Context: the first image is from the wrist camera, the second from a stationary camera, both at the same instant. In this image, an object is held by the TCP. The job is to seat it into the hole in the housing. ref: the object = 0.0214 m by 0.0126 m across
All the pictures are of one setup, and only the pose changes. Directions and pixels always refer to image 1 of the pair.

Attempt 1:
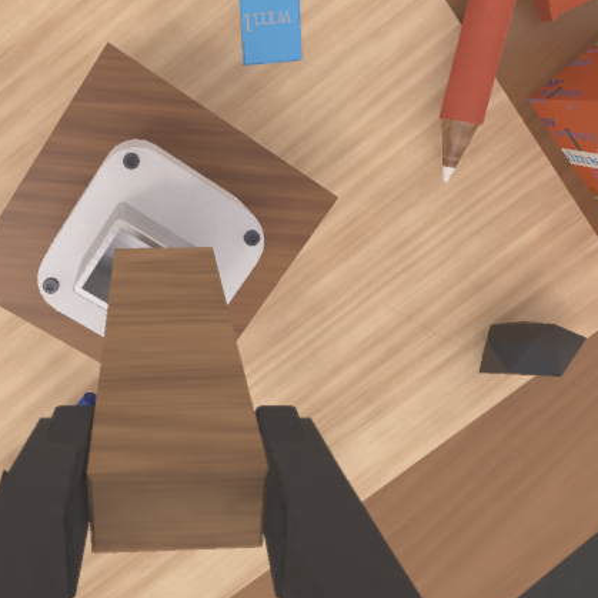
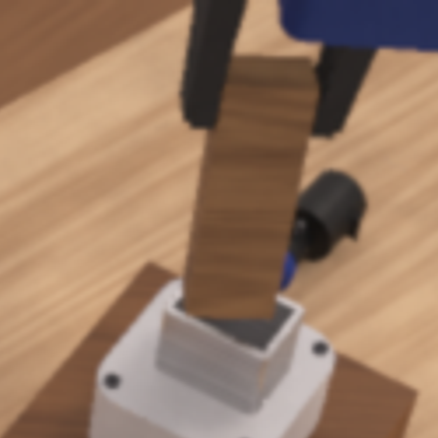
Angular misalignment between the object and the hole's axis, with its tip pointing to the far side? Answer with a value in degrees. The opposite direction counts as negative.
-9
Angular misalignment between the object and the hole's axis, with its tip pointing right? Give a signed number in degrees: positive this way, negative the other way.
2
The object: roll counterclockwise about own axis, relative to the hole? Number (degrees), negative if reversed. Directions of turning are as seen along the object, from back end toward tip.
33
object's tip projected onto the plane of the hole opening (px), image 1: (162, 261)

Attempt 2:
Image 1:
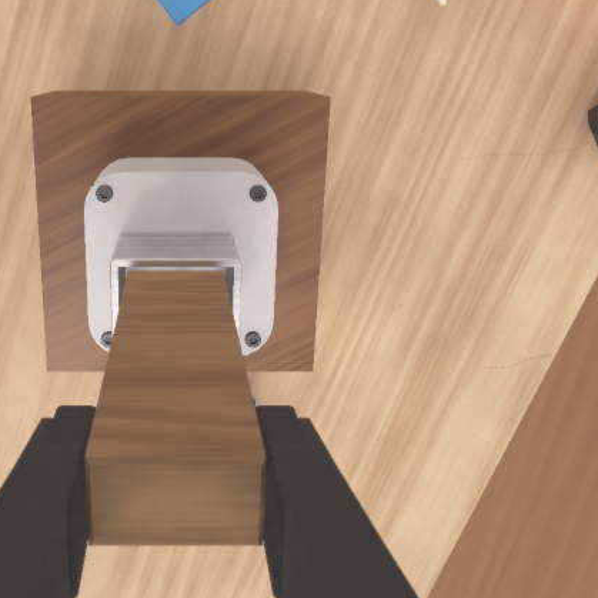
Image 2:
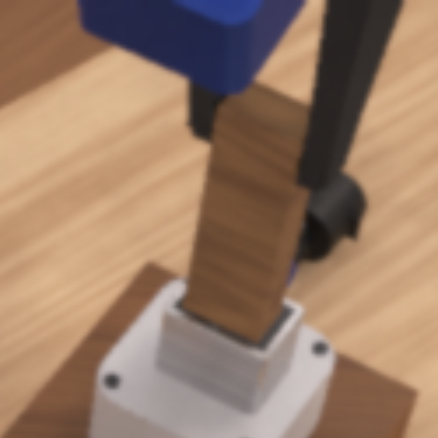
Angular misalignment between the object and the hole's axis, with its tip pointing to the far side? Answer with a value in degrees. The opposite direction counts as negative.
0
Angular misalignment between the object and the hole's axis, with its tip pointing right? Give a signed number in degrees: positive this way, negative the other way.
0
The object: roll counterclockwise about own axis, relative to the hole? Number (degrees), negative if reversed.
0
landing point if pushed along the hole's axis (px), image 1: (175, 294)

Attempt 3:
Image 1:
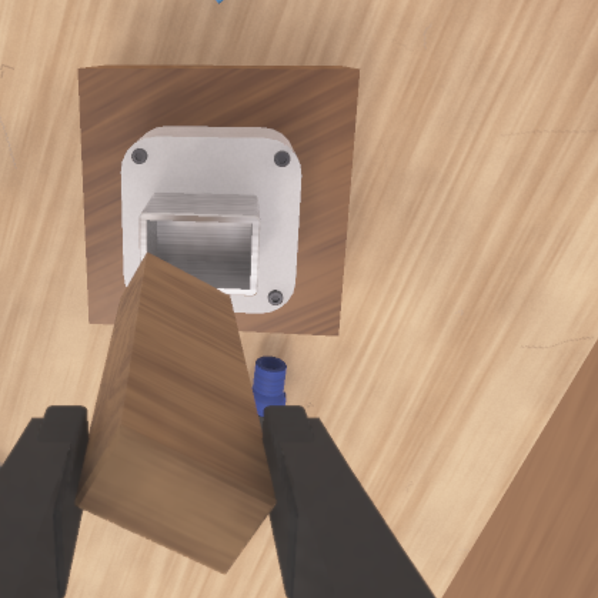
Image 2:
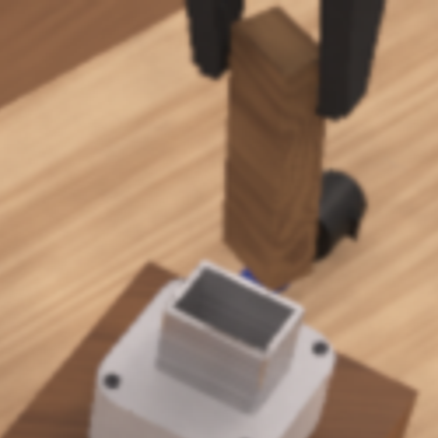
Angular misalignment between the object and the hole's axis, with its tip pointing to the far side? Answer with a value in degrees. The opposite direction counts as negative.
3
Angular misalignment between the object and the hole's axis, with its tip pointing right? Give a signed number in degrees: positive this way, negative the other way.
-6
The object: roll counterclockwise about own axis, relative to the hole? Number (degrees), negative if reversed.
-29
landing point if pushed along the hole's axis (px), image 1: (182, 270)
